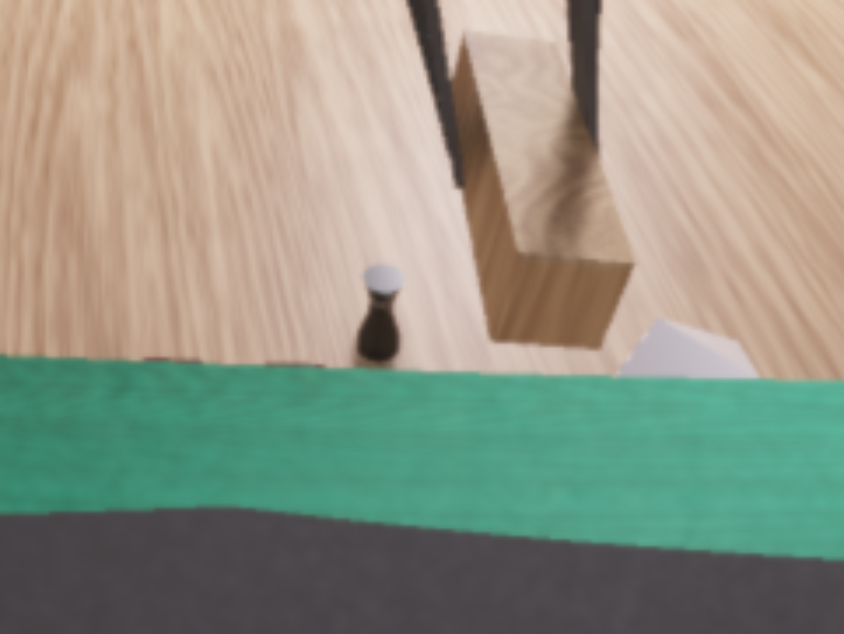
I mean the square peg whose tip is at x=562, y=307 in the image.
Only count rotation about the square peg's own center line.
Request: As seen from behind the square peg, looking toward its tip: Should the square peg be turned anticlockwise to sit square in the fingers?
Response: No
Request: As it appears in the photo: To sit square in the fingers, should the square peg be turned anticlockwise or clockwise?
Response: Anticlockwise
